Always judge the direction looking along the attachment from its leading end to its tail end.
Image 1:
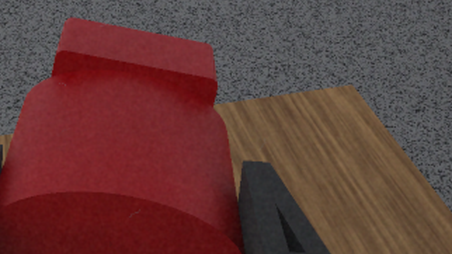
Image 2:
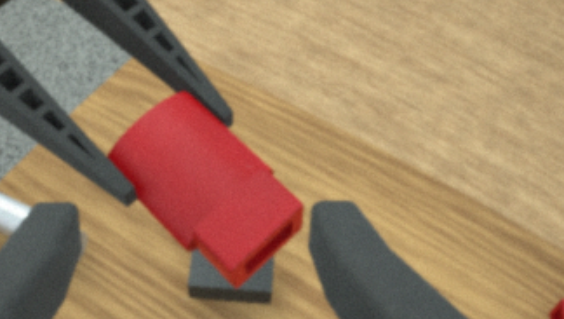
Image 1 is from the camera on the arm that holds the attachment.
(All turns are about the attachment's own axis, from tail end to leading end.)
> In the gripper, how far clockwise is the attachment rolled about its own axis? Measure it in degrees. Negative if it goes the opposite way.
-7
